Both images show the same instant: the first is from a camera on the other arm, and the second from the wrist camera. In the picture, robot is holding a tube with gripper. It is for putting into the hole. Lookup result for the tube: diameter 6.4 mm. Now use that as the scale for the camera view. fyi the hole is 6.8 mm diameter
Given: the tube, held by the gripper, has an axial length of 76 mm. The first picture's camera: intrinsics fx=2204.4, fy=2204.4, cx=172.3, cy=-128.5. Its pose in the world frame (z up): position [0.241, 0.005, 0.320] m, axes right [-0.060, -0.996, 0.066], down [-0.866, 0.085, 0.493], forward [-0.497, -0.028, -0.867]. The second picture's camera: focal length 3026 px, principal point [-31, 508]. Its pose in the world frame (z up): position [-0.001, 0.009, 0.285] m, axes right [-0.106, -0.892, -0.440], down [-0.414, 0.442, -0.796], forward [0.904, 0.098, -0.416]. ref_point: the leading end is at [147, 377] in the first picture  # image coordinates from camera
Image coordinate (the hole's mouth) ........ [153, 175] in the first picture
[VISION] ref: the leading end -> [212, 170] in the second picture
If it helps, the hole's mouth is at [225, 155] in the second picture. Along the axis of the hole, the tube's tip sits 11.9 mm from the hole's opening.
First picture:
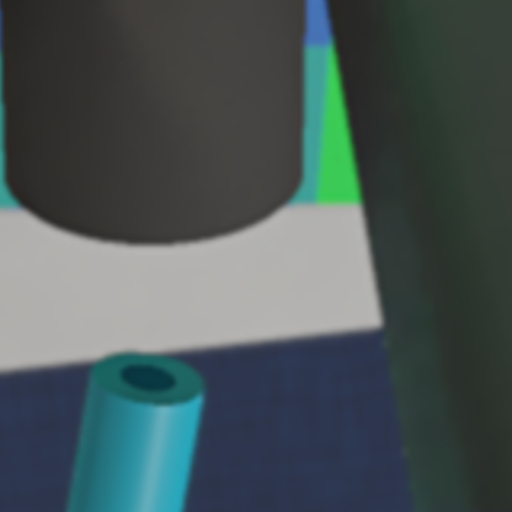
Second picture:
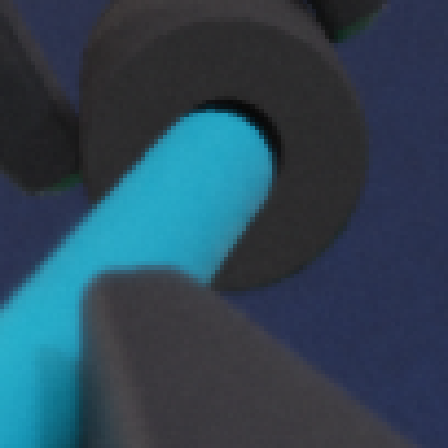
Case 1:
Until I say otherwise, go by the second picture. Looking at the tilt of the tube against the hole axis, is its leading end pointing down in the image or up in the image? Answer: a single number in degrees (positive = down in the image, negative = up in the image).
0
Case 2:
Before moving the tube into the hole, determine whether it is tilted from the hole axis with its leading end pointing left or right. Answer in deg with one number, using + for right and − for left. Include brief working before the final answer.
Leading end at [212, 170]
50 mm back along its center line: [22, 408]
If it were straight, that would be at [271, 413]
The difference has a component of 248.1 px left
At about 25.93 px/mm, that's 248.1 / 25.93 = 9.6 mm
Its tail end leans asin(9.6 / 50) = 11° that way, so its leading end points right
=> 11
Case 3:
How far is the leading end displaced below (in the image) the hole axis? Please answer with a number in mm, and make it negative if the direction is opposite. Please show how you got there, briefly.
Leading end at [212, 170], hole at [225, 155]
Gap along the axis ≈ 11.9 mm
Pushed straight in, it lands at [203, 132]
Its miss has a component of 23.5 px up in the image
Scale that way ≈ 16.93 px/mm
Offset = 23.5 / 16.93 = 1.4 mm
=> -1.4
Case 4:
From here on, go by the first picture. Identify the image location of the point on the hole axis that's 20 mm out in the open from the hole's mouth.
[156, 479]
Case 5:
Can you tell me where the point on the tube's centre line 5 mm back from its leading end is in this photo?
[133, 456]
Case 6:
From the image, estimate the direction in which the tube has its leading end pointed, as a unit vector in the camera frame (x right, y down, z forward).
[0.16, -0.96, -0.24]
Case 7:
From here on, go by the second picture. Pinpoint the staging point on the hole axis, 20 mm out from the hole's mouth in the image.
[243, 226]
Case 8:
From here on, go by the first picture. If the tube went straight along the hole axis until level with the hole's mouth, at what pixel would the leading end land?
[146, 191]
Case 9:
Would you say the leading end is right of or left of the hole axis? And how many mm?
0.4 mm left
